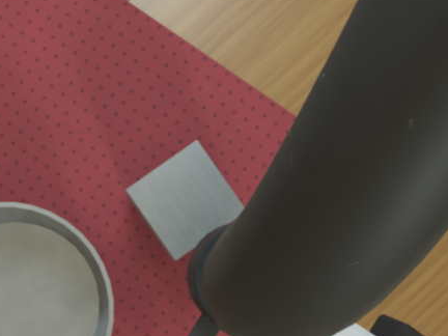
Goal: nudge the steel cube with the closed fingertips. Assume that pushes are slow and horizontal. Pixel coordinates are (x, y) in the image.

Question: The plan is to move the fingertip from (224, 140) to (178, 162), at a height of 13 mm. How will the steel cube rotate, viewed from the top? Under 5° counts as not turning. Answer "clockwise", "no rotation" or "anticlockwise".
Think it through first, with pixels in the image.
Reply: In the image, it goes mostly left.
The center of mass is at (184, 202).
The push's line passes above the center of mass.
Pushing left, above the center of mass, turns it counterclockwise.
Answer: anticlockwise
